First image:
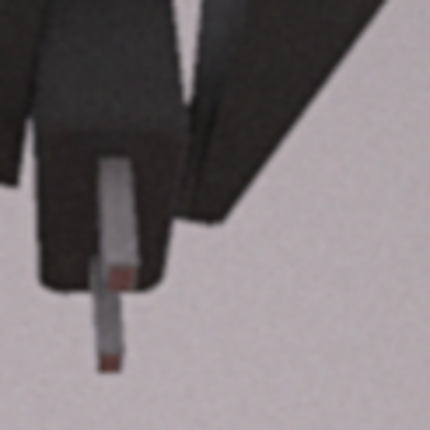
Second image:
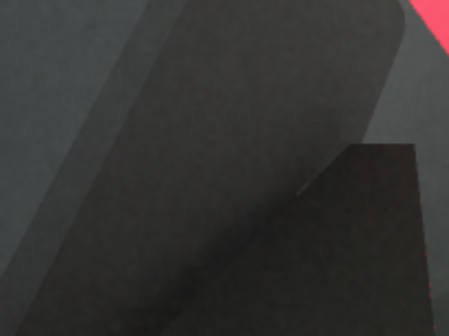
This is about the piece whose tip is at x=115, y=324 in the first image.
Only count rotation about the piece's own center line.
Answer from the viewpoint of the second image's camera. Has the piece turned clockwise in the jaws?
Yes
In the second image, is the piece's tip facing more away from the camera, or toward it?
Away
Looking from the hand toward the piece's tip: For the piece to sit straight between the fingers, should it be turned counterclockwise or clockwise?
Counterclockwise
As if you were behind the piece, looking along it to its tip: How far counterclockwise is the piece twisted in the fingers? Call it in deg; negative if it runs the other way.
-14
